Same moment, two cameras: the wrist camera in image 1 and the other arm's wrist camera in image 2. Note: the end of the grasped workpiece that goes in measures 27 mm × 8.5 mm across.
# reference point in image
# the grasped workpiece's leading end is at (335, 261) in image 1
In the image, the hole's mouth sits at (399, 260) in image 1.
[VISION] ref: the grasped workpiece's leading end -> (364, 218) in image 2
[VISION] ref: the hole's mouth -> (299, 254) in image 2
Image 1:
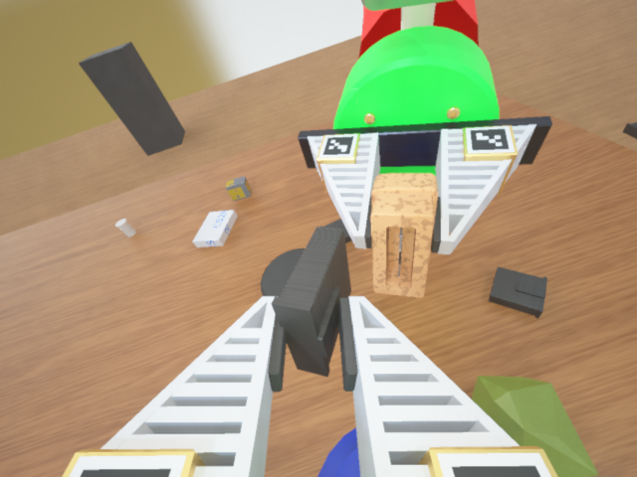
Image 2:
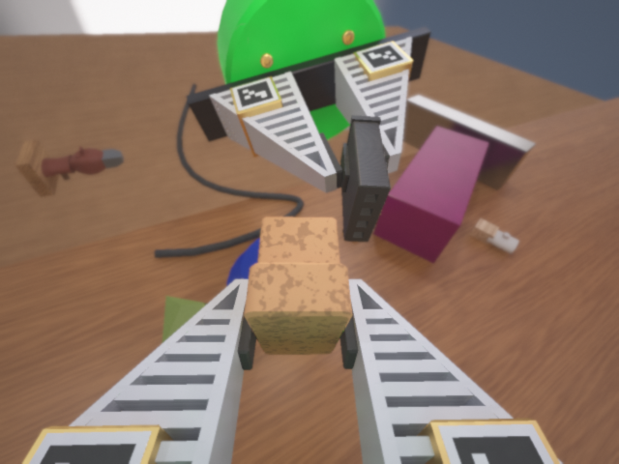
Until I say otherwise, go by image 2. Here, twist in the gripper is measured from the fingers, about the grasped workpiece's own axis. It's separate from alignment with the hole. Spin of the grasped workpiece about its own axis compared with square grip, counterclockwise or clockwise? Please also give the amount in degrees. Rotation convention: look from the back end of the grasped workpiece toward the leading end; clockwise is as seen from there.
10 degrees counterclockwise

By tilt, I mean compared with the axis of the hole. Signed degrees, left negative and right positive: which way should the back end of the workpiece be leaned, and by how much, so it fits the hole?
-3°

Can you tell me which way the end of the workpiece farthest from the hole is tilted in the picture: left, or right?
Right

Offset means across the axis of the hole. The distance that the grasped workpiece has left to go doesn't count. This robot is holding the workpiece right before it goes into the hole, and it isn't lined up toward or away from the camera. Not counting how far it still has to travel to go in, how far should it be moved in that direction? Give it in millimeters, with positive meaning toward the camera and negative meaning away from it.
-3.0 mm

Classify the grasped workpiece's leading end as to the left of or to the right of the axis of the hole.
right
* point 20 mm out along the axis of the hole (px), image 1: (395, 309)
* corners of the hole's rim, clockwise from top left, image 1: (386, 226), (416, 227), (411, 289), (385, 286)
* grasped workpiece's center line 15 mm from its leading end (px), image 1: (320, 298)
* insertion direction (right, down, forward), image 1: [0.27, -0.63, 0.73]
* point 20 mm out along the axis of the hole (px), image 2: (299, 201)
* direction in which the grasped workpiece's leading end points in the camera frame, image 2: [-0.03, 0.83, -0.56]
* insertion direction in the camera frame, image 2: [0.01, 0.83, -0.56]
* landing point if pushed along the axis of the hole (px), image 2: (368, 244)
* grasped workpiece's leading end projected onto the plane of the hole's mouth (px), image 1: (341, 243)

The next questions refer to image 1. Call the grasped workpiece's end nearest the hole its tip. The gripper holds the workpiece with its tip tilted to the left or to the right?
The tip is tilted to the right.

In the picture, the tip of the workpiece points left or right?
right
